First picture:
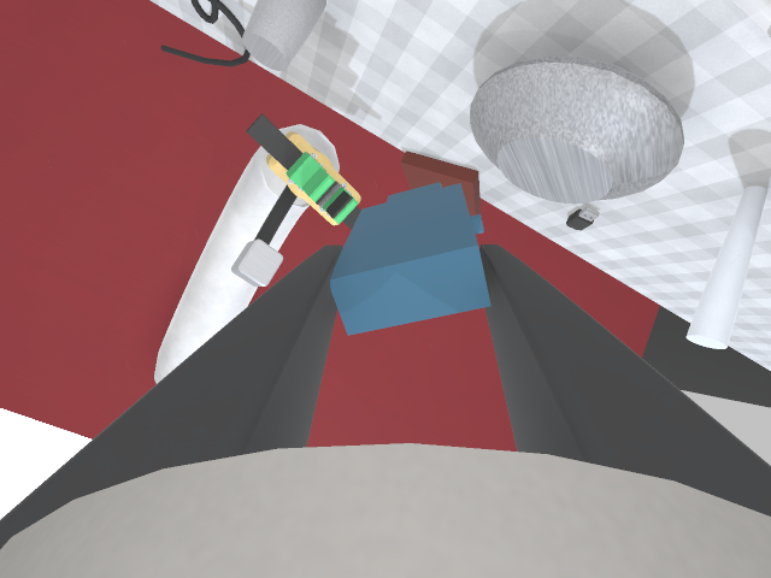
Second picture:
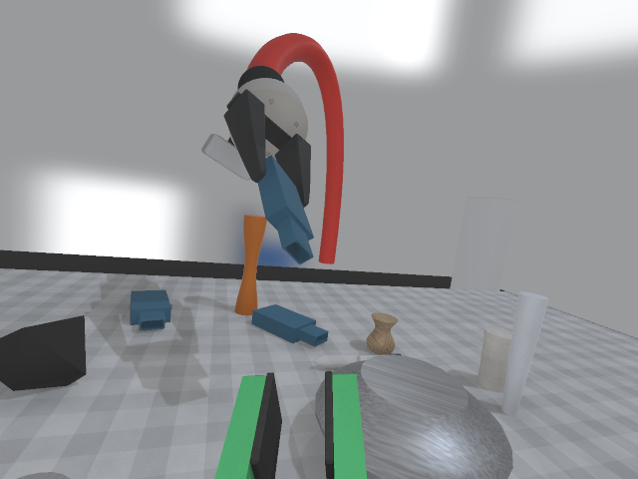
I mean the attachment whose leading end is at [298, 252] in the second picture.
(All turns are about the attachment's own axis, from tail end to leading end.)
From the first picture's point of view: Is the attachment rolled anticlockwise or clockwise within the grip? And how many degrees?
Anticlockwise, 15 degrees
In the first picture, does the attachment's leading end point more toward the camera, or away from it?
Away
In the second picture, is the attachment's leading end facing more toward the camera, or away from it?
Toward
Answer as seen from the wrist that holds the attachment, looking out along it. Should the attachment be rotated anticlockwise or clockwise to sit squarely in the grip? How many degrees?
Clockwise, 15 degrees
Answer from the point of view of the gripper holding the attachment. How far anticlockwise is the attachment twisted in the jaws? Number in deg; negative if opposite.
15
